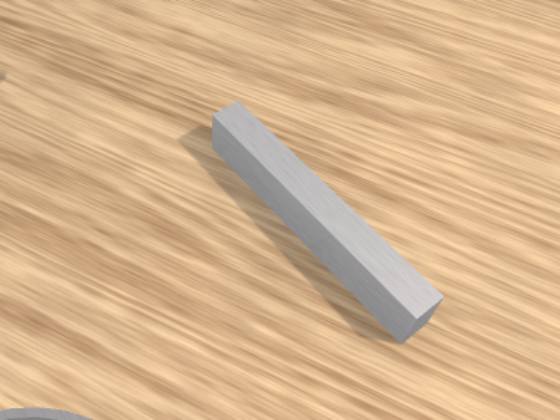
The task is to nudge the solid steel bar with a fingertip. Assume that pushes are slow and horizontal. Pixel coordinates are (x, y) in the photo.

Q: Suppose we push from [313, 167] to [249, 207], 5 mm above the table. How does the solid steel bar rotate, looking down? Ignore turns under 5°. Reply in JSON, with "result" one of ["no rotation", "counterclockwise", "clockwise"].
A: {"result": "counterclockwise"}
